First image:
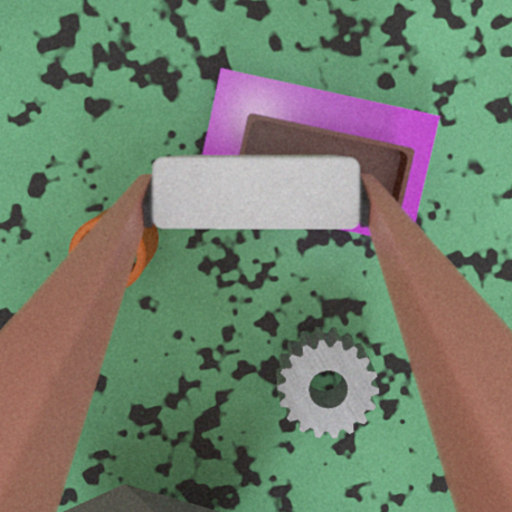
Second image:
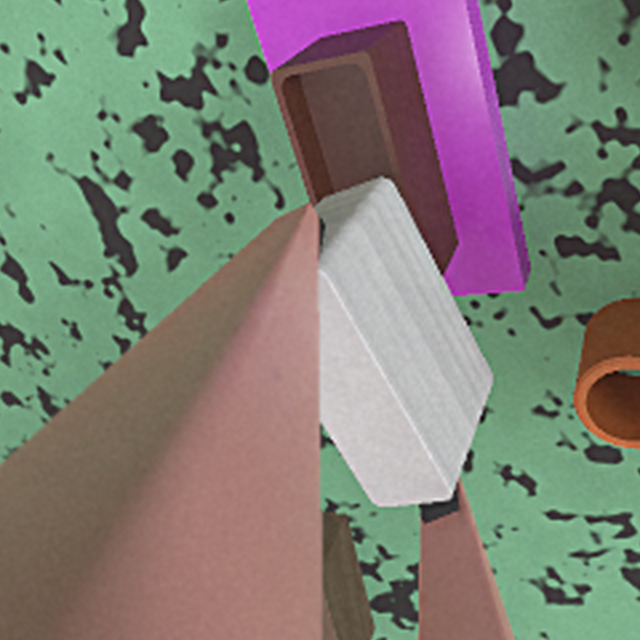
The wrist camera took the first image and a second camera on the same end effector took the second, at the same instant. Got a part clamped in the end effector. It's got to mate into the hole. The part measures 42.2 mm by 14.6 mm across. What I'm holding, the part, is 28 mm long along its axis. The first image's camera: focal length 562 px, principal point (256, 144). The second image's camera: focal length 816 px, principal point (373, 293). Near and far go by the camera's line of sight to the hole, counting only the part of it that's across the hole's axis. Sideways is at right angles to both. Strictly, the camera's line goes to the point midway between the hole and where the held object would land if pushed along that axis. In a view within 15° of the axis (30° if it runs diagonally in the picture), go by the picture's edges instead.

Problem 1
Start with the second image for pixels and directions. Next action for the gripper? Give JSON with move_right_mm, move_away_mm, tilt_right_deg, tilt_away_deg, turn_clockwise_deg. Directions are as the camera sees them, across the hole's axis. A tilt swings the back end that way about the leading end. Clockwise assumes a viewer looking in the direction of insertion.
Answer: {"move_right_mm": -17.3, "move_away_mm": -6.2, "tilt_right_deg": 1, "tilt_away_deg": -3, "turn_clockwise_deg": 12}
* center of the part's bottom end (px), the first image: (258, 183)
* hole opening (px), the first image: (324, 163)
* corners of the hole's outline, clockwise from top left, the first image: (252, 118), (409, 152), (396, 207), (240, 174)
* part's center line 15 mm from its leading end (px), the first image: (256, 188)
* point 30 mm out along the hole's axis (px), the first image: (341, 175)
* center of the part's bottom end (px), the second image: (409, 294)
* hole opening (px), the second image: (354, 191)
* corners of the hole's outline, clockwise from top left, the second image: (277, 78), (362, 60), (425, 295), (348, 301)
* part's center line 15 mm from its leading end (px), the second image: (379, 346)
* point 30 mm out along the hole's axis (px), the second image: (287, 276)
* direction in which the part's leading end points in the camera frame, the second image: [0.34, -0.54, 0.77]
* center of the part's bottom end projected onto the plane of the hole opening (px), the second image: (421, 271)
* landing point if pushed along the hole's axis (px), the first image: (258, 179)
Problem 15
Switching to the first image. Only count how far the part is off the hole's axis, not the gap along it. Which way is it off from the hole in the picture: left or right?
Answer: Left
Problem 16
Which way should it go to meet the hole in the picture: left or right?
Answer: Right
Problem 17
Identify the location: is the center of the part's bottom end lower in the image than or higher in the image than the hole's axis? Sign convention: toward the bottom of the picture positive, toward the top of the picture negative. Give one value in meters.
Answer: 0.004
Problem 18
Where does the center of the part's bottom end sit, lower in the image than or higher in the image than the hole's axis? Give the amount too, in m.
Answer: lower, 0.004 m
